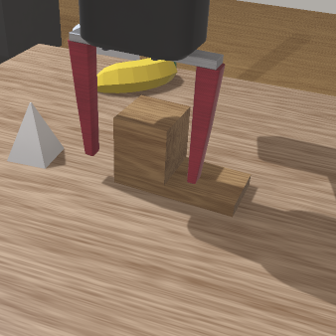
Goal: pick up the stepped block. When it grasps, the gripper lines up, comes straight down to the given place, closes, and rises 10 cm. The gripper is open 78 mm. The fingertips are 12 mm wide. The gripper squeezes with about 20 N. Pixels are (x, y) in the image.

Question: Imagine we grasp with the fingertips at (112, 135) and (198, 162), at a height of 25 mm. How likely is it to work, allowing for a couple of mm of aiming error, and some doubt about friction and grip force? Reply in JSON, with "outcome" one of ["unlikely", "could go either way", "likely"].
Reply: {"outcome": "likely"}
